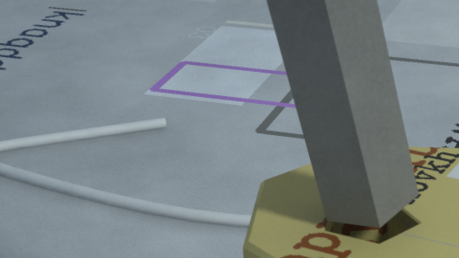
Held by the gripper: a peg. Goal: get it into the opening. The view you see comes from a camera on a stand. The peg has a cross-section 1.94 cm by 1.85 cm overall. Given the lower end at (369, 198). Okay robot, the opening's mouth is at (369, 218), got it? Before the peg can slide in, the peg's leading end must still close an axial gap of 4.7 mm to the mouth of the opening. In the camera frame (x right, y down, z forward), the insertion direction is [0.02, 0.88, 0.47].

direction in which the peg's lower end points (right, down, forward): [0.24, 0.76, 0.60]
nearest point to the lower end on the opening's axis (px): (369, 198)
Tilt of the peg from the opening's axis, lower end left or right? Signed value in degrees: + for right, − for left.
12
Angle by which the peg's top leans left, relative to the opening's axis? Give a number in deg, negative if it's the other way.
12
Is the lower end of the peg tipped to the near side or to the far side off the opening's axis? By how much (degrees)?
far side, 11 degrees
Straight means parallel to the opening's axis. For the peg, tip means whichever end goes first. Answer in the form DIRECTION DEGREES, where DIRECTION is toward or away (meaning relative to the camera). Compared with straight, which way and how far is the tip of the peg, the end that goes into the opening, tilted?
away 11
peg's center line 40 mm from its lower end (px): (328, 32)
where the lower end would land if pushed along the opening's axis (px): (369, 219)
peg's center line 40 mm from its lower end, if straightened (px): (373, 11)
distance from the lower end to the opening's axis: 0.1 mm
